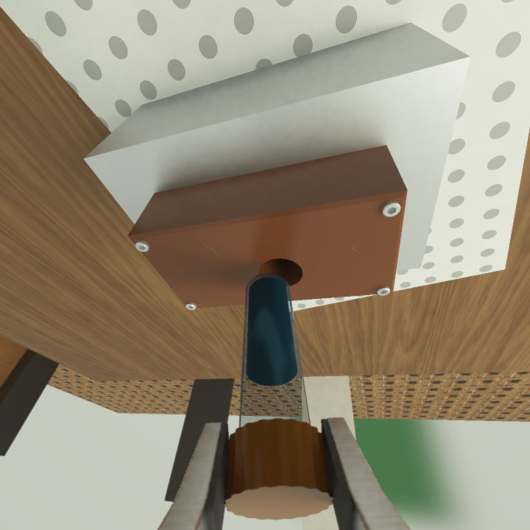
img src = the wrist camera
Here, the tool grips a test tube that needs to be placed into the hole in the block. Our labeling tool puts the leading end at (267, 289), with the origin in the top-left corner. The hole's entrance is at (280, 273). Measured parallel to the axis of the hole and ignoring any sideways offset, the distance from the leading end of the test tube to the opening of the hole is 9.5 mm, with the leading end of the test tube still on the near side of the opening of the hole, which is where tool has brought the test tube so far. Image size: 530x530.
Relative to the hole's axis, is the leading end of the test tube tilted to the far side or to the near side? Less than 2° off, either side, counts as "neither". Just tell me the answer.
far side

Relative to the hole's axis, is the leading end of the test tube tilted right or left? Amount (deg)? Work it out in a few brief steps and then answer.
Leading end at (267, 289)
50 mm back along its center line: (272, 387)
If it were straight, that would be at (256, 401)
The difference has a component of 15.0 px right
At about 2.92 px/mm, that's 15.0 / 2.92 = 5.1 mm
Its back end leans asin(5.1 / 50) = 6° that way, so its leading end points left
Final answer: left, 6°

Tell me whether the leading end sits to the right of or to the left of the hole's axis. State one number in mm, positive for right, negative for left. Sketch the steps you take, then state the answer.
Leading end at (267, 289), hole at (280, 273)
Gap along the axis ≈ 9.5 mm
Pushed straight in, it lands at (269, 274)
Its miss has a component of 11.4 px left
Scale that way ≈ 2.0 px/mm
Offset = 11.4 / 2.0 = 5.7 mm
Final answer: -5.7

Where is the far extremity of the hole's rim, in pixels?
(279, 286)

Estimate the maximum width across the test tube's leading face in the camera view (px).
39 px

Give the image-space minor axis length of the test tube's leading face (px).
30 px

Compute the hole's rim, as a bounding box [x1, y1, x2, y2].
[258, 258, 302, 287]

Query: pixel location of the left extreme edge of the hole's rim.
(258, 271)

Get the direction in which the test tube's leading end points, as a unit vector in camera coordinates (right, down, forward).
[-0.02, -0.58, 0.81]

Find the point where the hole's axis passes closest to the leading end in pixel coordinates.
(279, 288)
